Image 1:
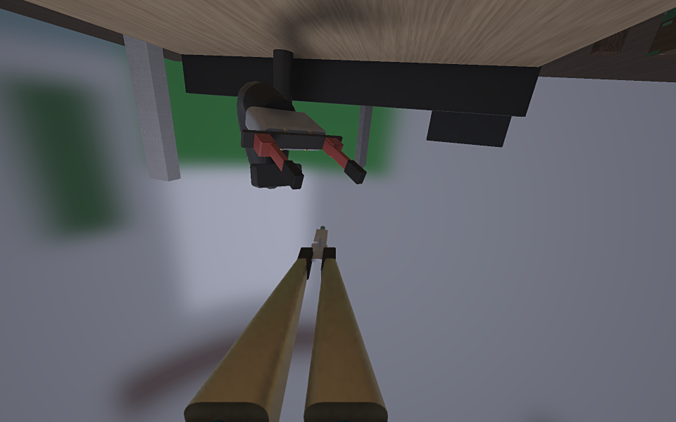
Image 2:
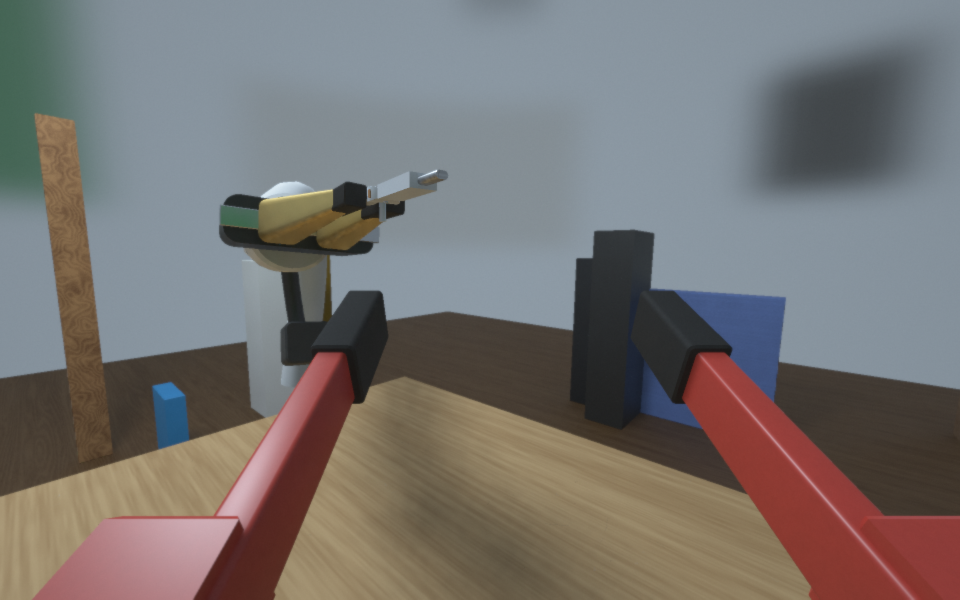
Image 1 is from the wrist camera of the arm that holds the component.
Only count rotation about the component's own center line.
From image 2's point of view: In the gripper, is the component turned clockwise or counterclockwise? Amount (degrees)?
5° counterclockwise
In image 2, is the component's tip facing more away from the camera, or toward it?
Toward
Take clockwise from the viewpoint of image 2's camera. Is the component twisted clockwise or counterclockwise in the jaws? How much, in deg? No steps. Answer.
5° counterclockwise
